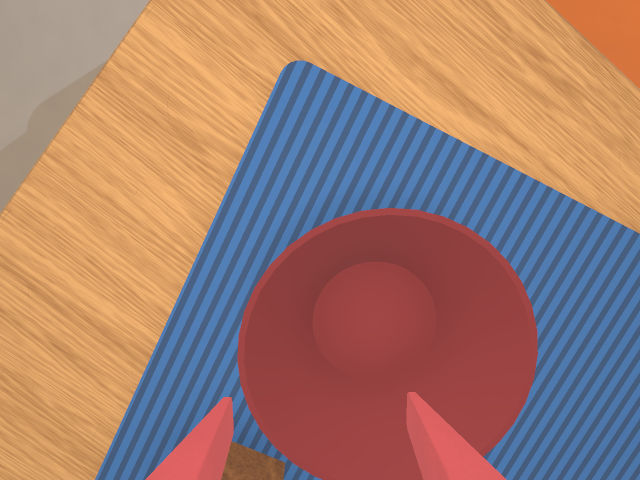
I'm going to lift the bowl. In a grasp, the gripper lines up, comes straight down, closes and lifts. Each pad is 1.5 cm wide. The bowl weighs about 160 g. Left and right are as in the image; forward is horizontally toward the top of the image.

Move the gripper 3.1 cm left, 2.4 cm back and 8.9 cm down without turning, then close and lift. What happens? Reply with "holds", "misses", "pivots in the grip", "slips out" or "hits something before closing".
pivots in the grip
